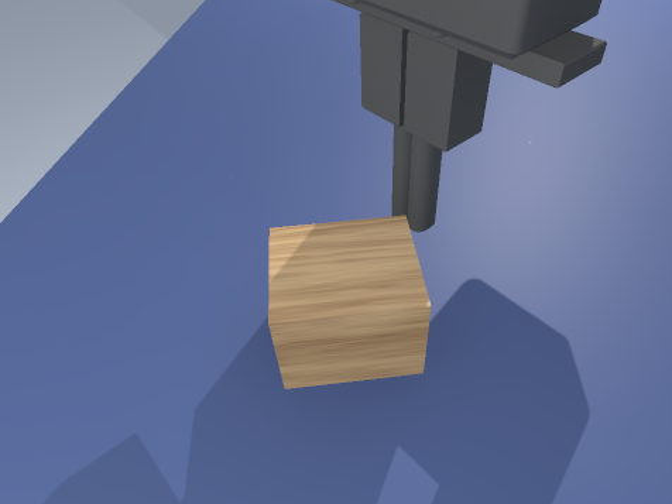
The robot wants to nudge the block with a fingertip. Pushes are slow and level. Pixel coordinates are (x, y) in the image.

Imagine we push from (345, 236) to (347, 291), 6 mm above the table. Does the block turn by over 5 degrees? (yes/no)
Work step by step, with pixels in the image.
In the image, it goes mostly down.
The center of mass is at (346, 300). Projected to the push's height, it's at (347, 321).
The push's line passes through the center of mass.
Pushing down, through the center of mass, slides it with almost no turn.
Answer: no
